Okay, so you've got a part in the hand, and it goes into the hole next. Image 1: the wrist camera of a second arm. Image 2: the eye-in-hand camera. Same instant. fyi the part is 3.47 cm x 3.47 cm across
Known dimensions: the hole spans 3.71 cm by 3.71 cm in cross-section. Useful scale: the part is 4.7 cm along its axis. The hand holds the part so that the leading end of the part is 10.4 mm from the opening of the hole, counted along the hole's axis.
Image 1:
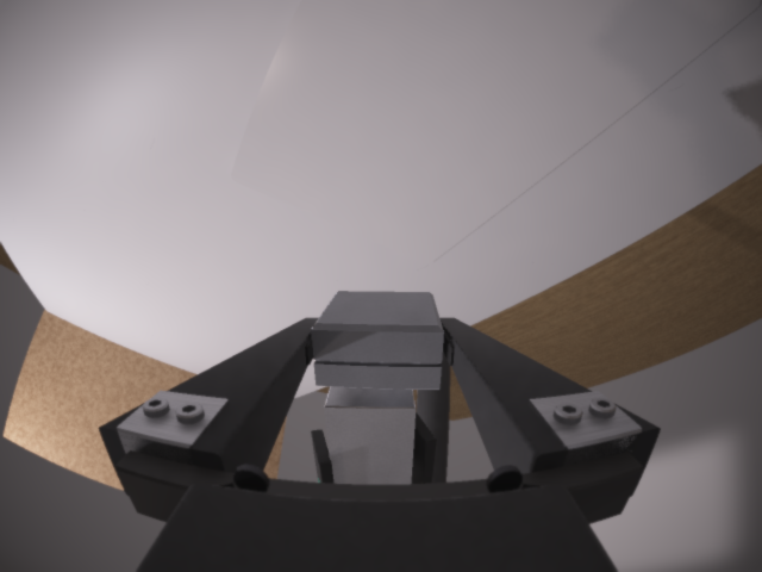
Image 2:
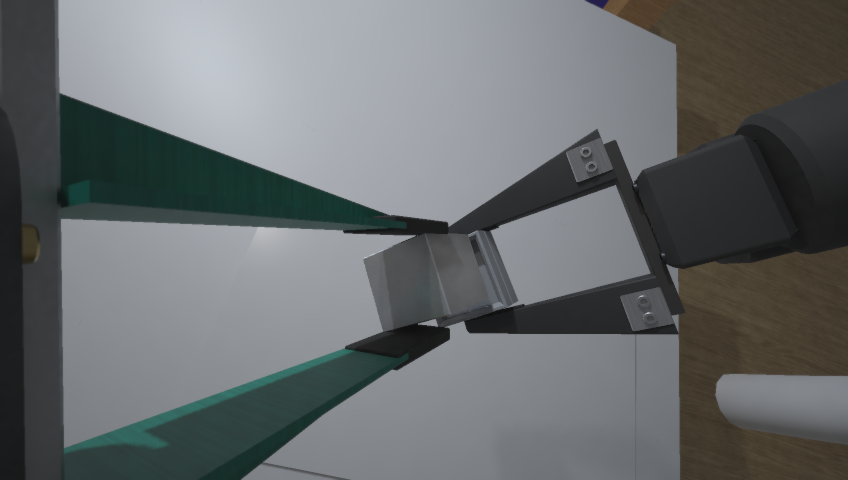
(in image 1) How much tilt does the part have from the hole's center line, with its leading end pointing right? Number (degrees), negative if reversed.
0
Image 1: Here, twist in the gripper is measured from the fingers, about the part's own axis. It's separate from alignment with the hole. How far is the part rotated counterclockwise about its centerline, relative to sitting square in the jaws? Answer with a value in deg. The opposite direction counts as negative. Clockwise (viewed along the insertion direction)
18
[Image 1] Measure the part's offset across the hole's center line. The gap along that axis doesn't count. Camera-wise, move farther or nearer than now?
Farther
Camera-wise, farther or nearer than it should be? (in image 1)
Nearer
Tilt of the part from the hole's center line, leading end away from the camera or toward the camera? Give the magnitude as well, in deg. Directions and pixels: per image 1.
away, 1°
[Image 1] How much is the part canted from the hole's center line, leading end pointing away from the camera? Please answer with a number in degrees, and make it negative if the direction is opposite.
1
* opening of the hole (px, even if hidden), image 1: (381, 361)
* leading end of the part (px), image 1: (371, 384)
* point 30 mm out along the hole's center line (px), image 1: (381, 419)
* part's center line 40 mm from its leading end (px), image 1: (372, 454)
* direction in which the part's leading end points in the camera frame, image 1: [0.00, -0.97, -0.24]
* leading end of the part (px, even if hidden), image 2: (449, 275)
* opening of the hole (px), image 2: (457, 281)
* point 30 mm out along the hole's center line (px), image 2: (432, 287)
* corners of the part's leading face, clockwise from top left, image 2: (415, 255), (467, 235), (487, 297), (433, 312)
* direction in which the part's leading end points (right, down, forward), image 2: [0.49, -0.01, 0.87]
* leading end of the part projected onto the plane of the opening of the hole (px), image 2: (457, 273)
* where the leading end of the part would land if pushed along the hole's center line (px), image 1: (371, 362)
